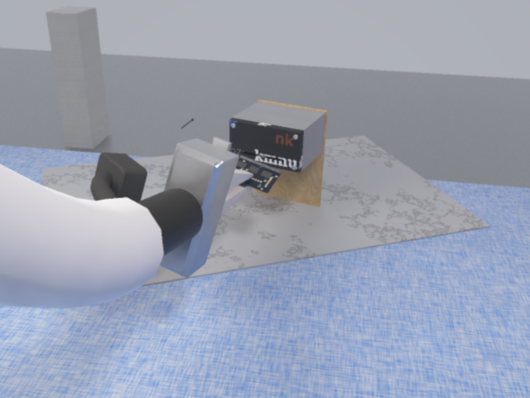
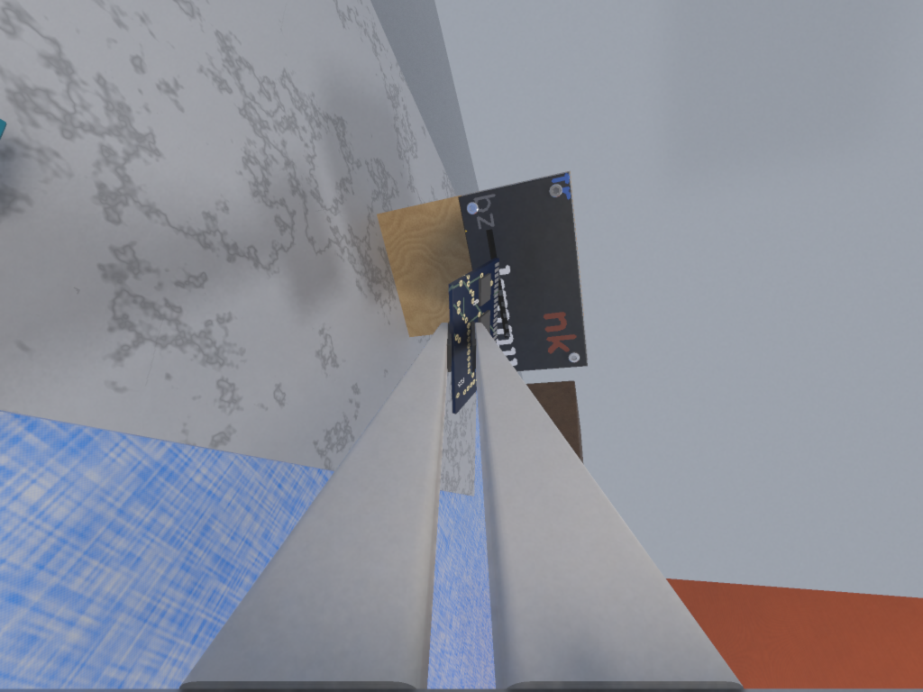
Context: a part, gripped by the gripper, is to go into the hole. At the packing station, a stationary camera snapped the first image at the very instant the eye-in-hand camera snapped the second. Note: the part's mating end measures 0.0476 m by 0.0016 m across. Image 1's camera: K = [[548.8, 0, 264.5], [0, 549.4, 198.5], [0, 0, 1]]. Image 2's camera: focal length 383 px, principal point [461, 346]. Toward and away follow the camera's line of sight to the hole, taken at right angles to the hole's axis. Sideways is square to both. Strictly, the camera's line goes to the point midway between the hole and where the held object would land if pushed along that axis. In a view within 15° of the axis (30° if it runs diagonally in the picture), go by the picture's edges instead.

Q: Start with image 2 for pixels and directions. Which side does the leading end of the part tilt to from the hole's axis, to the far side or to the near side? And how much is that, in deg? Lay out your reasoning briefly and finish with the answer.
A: Leading end at [495, 316]
30 mm back along its center line: [461, 346]
If it were straight, that would be at [481, 345]
The difference has a component of 12.1 px to the far side
At about 2.66 px/mm, that's 12.1 / 2.66 = 4.5 mm
Its rear end leans asin(4.5 / 30) = 9° that way, so its leading end points to the near side
Answer: Near side, 9°
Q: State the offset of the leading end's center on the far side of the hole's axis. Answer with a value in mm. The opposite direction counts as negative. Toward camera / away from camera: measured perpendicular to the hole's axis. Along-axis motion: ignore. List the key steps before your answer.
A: Image 2: leading end at [495, 316], hole at [498, 286]
Image 1: leading end at [261, 163], hole at [262, 156]
Let g be the gap along the axis, d the offset away from image 2's camera, and s the offset to the right in image 2
s ≈ 5.1 mm
In image 2 it looks 10.9 mm out along the axis: 0.29 g + 0.96 d - 0.05 s = 10.9
In image 1 it looks 5.4 mm out along the axis: 0.54 g - 0.11 d - 0.83 s = 5.4
Solving: g = 19.0 mm, d = 5.9 mm
Answer: 5.9
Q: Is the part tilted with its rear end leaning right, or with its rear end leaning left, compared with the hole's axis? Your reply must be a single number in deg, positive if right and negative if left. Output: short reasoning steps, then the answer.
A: Leading end at [495, 316]
30 mm back along its center line: [461, 346]
If it were straight, that would be at [481, 345]
The difference has a component of 16.8 px left
At about 2.98 px/mm, that's 16.8 / 2.98 = 5.6 mm
Its rear end leans asin(5.6 / 30) = 11° that way, so its leading end points right
Answer: -11
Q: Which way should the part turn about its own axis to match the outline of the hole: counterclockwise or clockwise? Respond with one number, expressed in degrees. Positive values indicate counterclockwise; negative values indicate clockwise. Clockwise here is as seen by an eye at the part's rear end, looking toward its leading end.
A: 12
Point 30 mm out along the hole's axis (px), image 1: [249, 166]
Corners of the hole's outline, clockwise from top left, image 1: [241, 150], [283, 159], [283, 161], [241, 153]
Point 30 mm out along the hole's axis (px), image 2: [486, 306]
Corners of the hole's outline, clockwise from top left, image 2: [485, 230], [492, 229], [510, 337], [504, 337]
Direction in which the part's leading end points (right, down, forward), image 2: [0.46, -0.40, 0.79]
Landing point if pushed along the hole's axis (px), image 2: [502, 303]
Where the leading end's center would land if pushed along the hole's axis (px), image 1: [268, 157]
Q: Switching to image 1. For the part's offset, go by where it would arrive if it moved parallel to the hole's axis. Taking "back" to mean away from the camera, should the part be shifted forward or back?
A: back
